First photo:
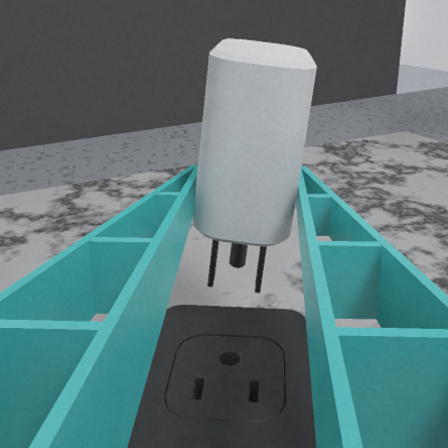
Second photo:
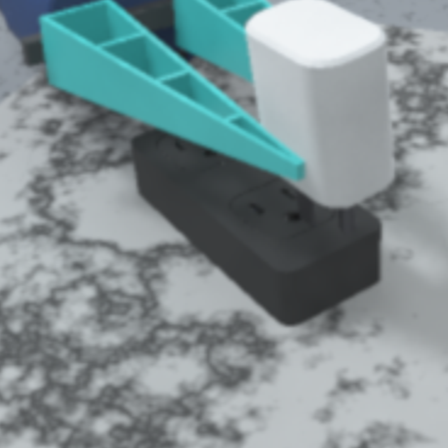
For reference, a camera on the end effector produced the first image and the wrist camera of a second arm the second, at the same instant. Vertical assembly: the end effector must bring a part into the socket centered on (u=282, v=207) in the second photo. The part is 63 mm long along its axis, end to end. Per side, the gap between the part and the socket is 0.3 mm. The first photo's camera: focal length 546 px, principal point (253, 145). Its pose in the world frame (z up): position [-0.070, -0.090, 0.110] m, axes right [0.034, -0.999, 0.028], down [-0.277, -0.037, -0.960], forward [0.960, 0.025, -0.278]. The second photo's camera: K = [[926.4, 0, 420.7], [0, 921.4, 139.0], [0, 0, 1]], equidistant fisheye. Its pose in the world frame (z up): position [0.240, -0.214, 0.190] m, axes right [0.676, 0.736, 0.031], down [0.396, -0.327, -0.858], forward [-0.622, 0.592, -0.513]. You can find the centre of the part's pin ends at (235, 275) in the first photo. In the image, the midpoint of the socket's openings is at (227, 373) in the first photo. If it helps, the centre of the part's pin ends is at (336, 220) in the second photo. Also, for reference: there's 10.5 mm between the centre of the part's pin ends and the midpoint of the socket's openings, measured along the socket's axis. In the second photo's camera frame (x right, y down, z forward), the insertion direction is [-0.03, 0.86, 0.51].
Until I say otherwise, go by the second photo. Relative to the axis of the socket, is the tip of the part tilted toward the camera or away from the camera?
Away
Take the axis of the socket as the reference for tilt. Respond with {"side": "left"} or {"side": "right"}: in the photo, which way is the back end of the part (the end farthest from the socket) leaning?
{"side": "left"}
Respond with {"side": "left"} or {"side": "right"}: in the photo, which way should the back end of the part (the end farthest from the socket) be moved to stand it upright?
{"side": "right"}
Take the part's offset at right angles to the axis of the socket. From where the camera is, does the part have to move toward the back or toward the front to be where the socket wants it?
back
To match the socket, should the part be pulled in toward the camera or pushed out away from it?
Pushed out
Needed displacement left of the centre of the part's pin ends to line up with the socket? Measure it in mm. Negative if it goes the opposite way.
16.0
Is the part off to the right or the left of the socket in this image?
The right
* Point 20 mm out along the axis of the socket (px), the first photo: (229, 298)
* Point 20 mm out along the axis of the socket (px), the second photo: (279, 154)
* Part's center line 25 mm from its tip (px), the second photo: (327, 149)
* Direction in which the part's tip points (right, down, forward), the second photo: [0.04, 0.82, 0.57]
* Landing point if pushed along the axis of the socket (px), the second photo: (336, 248)
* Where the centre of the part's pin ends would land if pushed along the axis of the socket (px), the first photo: (234, 308)
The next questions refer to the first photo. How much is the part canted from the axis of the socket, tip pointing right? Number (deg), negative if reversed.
-5
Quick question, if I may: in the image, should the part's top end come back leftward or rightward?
It should come back 5° leftward.
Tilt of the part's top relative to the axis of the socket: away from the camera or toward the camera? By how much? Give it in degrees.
0 degrees
